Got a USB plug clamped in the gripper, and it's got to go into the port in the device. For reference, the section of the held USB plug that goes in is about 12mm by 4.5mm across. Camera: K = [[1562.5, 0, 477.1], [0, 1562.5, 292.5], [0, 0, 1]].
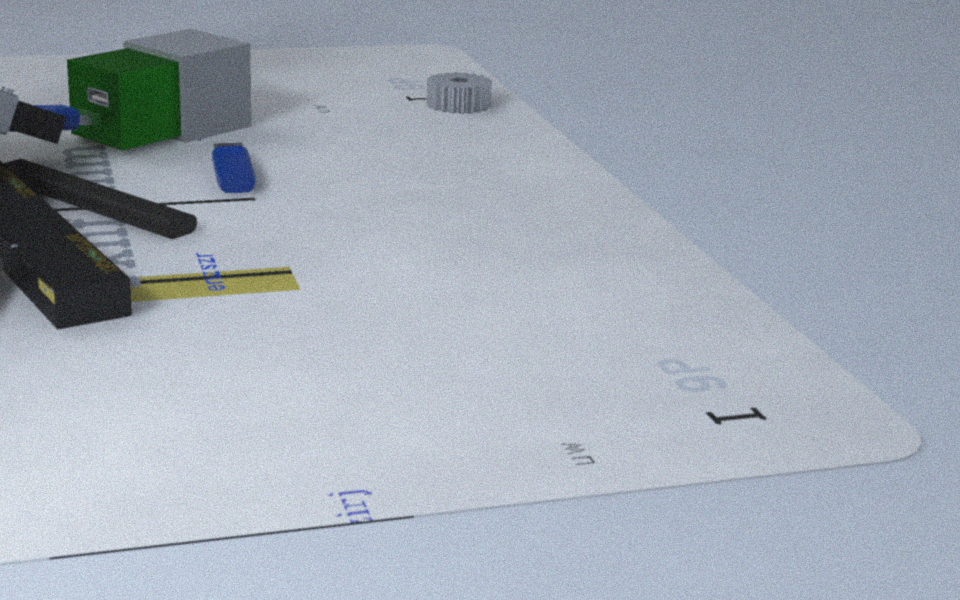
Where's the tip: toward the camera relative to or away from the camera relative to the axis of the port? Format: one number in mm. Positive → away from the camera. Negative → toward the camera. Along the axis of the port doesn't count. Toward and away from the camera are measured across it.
+5.3
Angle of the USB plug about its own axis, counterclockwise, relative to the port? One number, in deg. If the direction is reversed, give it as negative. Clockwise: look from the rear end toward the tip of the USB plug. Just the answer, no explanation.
0
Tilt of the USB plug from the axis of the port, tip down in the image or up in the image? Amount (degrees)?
9° down
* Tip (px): (92, 116)
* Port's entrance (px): (98, 96)
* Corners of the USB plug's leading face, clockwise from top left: (84, 108), (101, 114), (101, 124), (83, 119)
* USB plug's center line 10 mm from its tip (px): (73, 117)
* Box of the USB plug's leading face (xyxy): [83, 108, 101, 124]
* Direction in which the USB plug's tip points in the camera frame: [0.62, -0.11, 0.78]
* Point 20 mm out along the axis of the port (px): (58, 105)
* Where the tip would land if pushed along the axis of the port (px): (95, 116)
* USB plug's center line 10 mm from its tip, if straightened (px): (73, 121)
